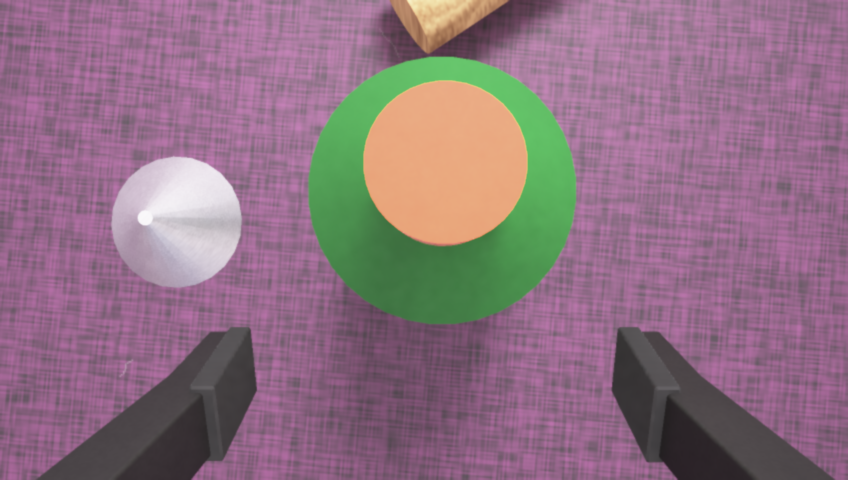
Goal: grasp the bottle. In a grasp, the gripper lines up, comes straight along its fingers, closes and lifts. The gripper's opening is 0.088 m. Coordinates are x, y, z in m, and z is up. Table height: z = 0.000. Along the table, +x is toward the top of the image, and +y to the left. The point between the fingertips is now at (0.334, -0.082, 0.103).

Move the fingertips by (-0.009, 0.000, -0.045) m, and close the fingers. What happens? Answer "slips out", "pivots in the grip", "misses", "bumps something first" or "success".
misses

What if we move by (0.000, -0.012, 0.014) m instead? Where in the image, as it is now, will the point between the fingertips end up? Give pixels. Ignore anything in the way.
(485, 369)

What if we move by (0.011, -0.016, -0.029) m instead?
(488, 306)
